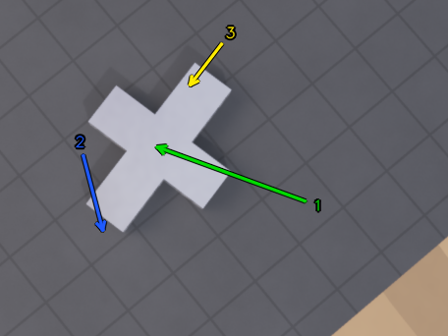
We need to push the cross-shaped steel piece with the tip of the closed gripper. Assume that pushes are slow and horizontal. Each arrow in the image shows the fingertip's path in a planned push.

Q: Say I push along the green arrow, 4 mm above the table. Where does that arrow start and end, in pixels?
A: From (305, 201) to (157, 147)

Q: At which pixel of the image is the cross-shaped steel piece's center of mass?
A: (159, 147)

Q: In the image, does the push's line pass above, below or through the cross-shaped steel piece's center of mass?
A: Through it

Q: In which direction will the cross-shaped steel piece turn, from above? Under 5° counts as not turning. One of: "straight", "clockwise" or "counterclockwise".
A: straight
